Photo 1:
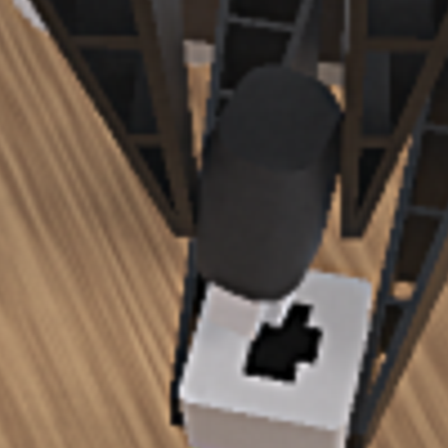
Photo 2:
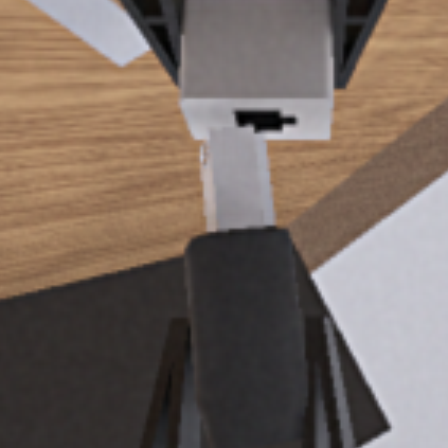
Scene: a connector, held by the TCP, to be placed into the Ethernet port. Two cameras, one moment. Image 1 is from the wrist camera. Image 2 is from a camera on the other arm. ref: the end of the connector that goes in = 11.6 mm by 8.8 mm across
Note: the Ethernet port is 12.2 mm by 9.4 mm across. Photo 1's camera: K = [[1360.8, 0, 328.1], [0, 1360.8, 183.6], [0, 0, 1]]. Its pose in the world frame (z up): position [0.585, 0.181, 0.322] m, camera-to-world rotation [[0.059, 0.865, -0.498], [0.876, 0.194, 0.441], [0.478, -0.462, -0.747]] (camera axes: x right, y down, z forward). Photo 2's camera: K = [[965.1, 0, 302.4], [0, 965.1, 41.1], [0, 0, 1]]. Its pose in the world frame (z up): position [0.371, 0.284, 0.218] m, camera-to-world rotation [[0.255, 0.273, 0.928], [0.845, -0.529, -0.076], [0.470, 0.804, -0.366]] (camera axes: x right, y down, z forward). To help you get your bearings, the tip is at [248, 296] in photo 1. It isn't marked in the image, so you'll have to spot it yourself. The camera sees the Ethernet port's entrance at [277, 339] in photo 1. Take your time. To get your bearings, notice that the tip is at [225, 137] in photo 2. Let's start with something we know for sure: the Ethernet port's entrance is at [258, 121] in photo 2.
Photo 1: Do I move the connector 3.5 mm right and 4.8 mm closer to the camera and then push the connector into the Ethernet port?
Not yet. Tilt the connector's back end 7 deg left and 2 deg farther from the camera, pivoting on its tip. Turn it 12 deg counterclockwise, as seen from its back end. Then make that move, and guide it straight in.
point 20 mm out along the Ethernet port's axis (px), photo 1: [274, 263]
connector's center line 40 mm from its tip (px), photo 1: [277, 131]
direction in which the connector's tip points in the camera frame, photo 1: [-0.13, 0.53, 0.84]
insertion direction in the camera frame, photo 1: [-0.01, 0.56, 0.83]
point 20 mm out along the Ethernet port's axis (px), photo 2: [256, 252]
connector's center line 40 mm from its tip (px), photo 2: [254, 423]
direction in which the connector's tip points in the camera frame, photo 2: [-0.13, -0.93, 0.34]
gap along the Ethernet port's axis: 3.6 mm
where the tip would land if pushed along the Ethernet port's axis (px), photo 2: [226, 114]
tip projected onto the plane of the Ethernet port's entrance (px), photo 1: [249, 309]
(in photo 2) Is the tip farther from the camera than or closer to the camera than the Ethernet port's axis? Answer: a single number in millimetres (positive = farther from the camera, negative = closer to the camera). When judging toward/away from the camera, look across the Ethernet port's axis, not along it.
-3.3
